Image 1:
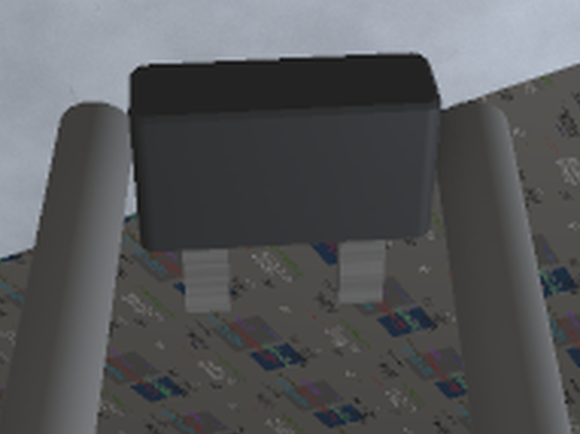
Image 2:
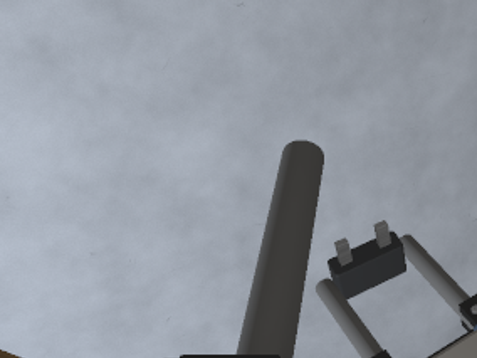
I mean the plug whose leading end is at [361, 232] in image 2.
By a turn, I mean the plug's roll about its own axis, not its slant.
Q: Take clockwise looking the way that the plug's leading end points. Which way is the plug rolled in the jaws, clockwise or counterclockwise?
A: Counterclockwise

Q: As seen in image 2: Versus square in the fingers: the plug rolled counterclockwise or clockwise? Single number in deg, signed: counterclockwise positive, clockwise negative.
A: -5
